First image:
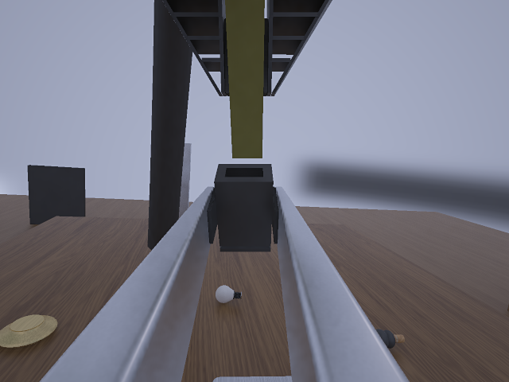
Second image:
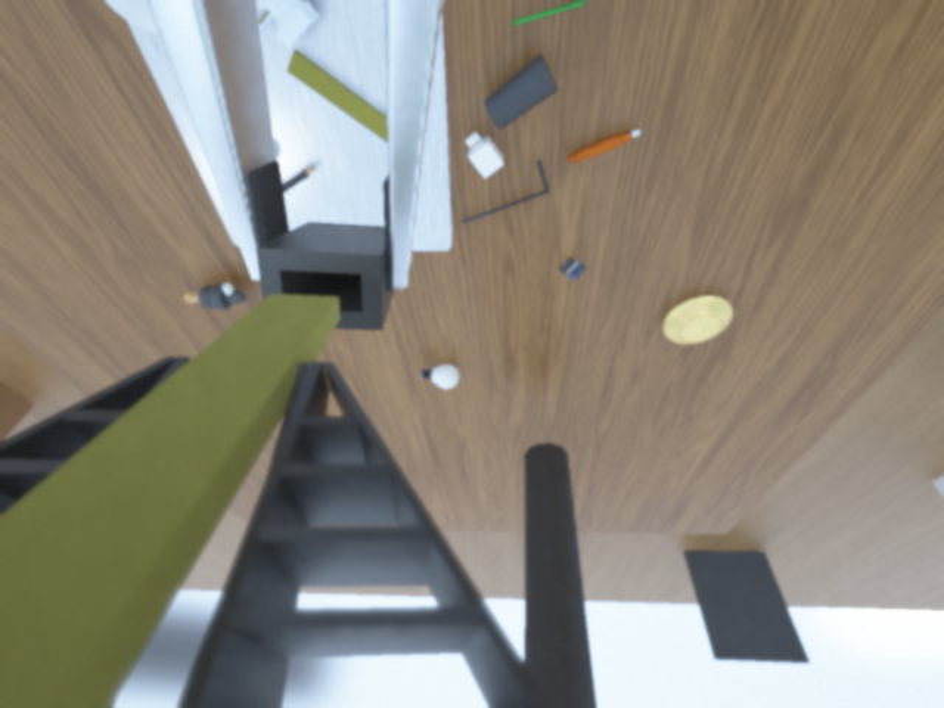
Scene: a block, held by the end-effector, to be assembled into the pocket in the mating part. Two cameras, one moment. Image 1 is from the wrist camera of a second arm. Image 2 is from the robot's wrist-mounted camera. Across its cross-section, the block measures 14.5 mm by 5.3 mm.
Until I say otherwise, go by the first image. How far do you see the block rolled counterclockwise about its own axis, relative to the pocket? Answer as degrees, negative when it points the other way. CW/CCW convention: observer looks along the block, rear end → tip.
0

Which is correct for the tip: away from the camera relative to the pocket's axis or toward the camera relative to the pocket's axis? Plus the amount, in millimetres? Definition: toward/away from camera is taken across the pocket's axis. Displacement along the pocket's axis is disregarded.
Away, 1 mm

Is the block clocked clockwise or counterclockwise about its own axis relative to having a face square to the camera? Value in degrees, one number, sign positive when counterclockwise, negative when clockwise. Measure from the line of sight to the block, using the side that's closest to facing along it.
-2

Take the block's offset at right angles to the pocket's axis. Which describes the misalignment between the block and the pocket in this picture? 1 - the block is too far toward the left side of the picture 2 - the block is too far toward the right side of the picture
2

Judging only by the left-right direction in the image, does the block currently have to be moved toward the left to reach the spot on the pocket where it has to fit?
Yes
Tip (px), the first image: [247, 156]
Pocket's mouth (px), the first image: [244, 172]
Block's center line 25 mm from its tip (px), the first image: [246, 104]
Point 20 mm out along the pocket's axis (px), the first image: [243, 134]
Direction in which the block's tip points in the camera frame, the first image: [0.00, 0.85, 0.52]
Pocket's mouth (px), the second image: [322, 291]
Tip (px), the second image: [305, 306]
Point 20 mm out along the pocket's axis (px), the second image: [297, 320]
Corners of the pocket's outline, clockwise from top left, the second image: [279, 269], [361, 273], [362, 312], [283, 309]
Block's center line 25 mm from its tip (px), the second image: [265, 353]
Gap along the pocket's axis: 8 mm
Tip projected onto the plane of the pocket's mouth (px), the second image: [315, 295]
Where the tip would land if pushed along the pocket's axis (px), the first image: [247, 171]
